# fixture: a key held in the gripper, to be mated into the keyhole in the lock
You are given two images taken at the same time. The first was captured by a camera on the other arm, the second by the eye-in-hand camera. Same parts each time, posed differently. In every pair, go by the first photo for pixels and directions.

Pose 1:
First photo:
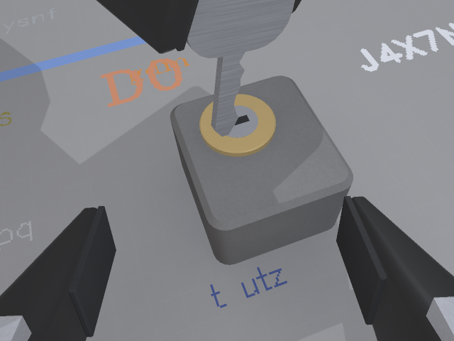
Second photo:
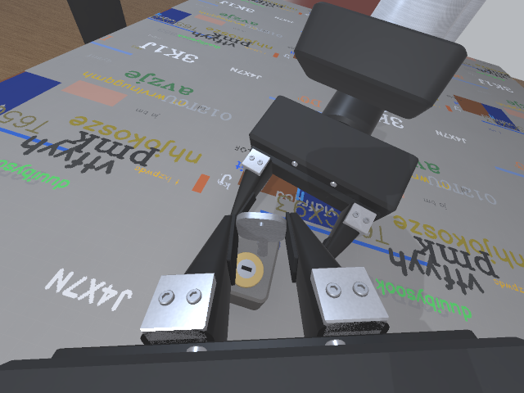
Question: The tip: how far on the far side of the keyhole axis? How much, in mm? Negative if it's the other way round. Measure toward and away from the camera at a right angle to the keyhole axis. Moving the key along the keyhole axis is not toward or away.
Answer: -10.8

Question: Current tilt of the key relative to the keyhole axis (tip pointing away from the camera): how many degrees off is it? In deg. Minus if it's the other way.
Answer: -7

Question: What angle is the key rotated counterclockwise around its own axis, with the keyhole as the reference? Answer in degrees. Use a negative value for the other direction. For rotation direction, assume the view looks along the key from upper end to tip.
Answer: +8

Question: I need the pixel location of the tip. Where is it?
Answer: (223, 132)

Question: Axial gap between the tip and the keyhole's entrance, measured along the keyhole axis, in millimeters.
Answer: 8.2 mm

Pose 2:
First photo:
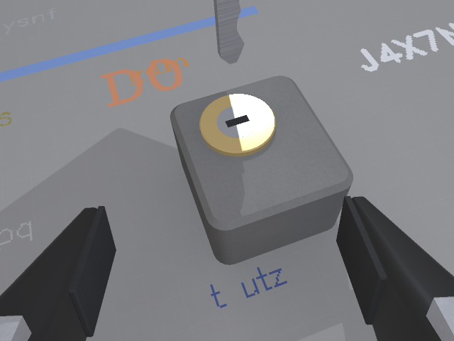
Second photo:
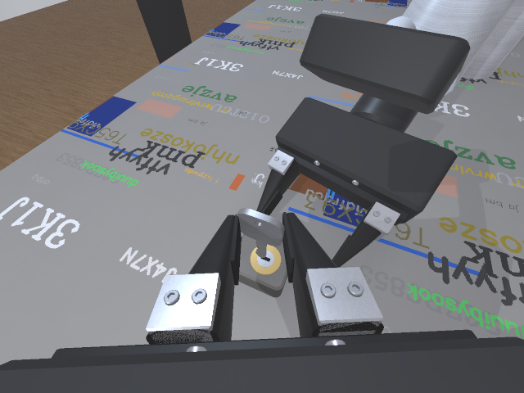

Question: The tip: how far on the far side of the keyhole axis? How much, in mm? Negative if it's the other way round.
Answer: +5.6

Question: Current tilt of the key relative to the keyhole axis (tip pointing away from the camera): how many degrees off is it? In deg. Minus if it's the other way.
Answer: +1

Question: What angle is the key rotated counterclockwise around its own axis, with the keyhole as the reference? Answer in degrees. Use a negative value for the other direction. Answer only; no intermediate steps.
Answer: 0

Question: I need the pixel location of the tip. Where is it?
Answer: (231, 60)

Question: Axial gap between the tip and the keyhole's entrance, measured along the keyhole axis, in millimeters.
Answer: 19.2 mm

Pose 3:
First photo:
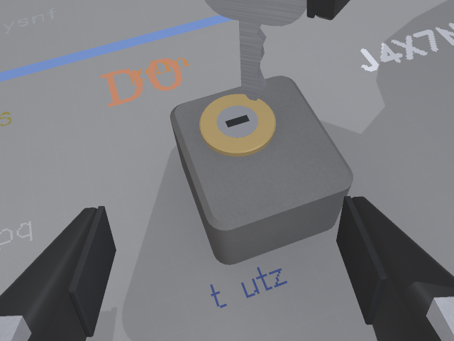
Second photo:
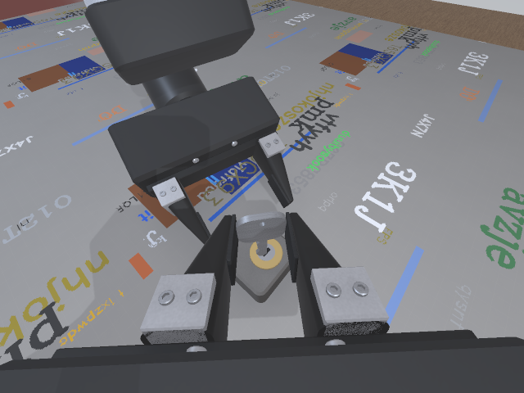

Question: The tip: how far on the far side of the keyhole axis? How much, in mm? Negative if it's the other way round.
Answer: +2.4

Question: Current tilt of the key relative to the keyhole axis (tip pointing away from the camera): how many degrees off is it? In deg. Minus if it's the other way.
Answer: -1

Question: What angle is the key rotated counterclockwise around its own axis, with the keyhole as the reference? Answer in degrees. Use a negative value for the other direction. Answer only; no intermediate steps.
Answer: -39

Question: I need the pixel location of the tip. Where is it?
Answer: (254, 97)

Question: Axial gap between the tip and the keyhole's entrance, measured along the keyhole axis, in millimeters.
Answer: 7.8 mm
